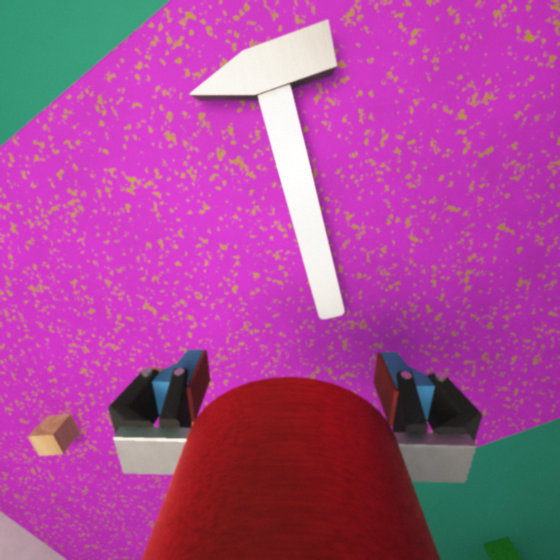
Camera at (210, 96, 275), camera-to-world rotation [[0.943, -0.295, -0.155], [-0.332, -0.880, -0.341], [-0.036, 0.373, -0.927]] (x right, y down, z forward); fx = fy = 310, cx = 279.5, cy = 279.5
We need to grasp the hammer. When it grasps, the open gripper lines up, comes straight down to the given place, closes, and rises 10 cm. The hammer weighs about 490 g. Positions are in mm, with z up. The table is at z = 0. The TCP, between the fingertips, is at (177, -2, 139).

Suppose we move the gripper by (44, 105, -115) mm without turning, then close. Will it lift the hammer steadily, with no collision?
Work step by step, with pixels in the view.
Open fingertips: (242, 141) and (362, 140)
Their height above the table: 24 mm
Way in: clear.
Between the pads: nothing. They close 4 mm short of it.
Answer: No

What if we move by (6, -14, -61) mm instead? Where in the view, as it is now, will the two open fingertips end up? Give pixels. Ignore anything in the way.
(245, 325) and (366, 326)

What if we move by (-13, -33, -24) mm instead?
(220, 386) and (356, 388)
